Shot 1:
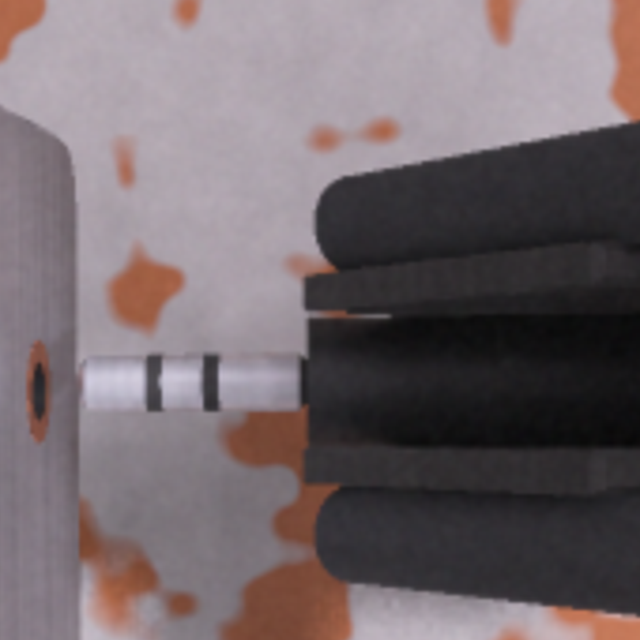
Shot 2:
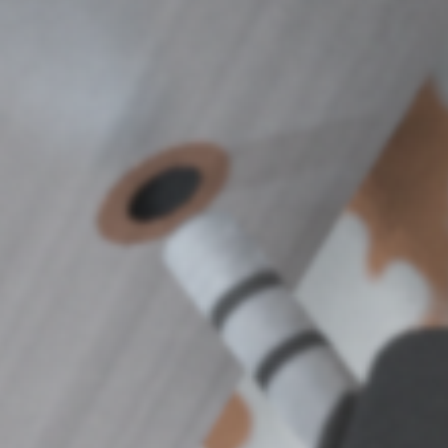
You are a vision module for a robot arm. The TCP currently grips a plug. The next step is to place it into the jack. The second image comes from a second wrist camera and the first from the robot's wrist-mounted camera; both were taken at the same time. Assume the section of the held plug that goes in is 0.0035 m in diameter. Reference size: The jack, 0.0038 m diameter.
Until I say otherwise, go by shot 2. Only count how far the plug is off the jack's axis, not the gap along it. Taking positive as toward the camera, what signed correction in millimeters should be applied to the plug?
-0.6 mm
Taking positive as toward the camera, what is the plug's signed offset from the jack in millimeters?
+0.6 mm
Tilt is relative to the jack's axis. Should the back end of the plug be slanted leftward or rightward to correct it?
It should be slanted leftward.
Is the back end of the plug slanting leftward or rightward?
It slants rightward.
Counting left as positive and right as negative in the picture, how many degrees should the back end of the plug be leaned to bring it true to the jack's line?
2°
